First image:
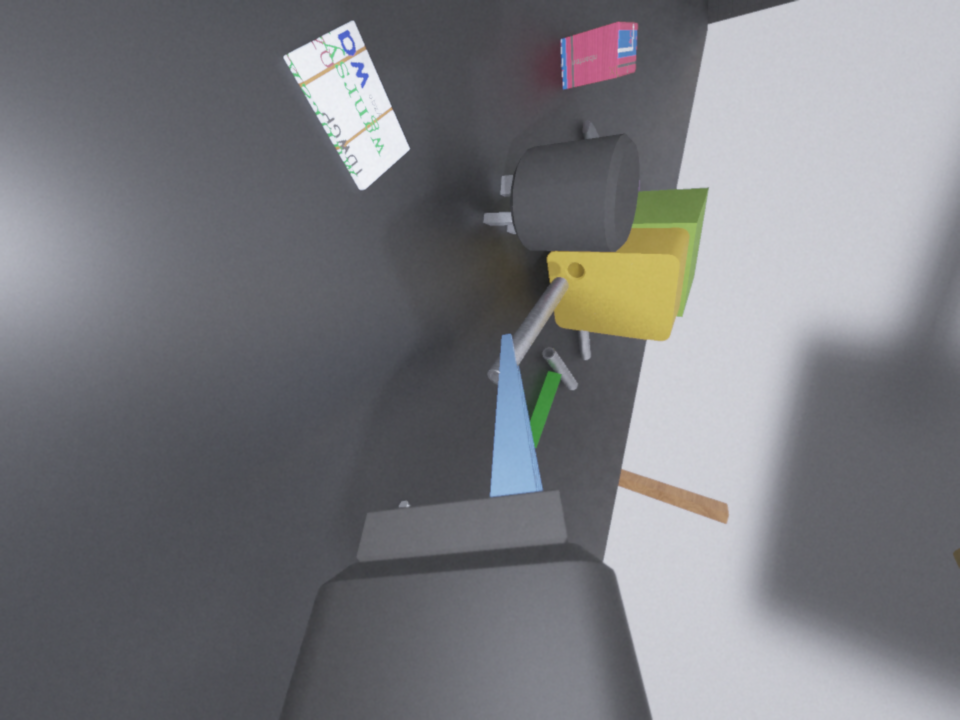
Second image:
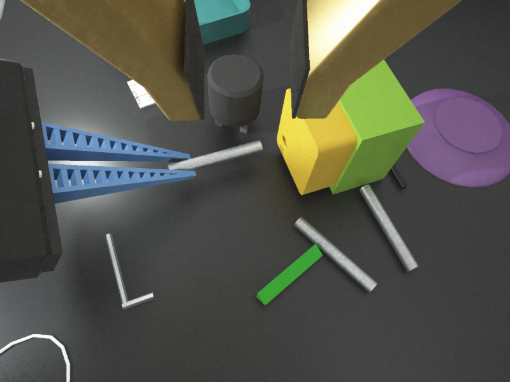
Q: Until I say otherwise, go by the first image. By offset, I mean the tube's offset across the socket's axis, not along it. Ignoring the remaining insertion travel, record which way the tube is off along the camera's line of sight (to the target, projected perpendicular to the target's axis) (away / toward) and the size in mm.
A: Toward, 1.6 mm
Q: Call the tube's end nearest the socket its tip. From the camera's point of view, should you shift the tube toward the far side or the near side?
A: The far side
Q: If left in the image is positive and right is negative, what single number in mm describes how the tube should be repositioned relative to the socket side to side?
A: -2.7 mm
